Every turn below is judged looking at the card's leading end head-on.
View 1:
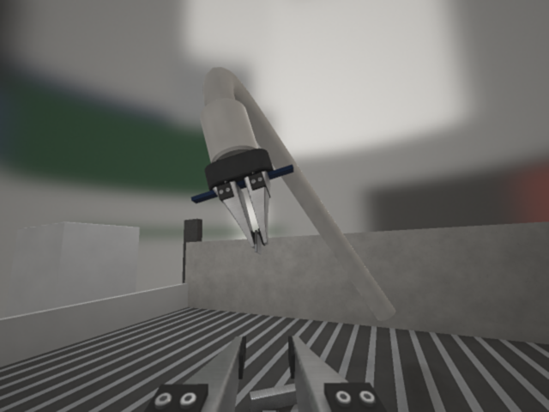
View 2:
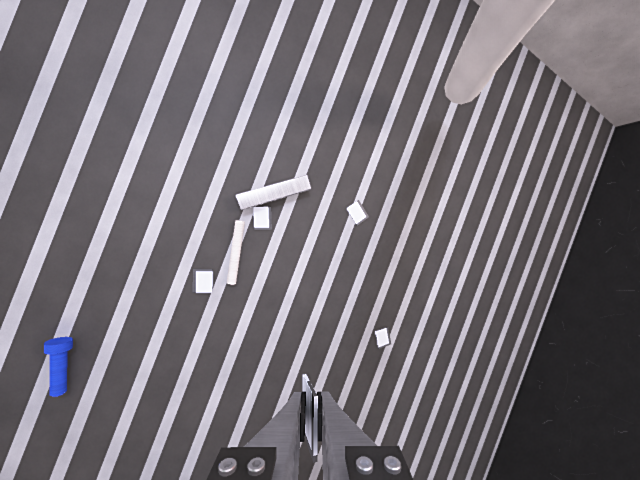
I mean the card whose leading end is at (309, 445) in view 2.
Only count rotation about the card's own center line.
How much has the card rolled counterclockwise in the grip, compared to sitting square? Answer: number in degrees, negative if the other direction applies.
-15
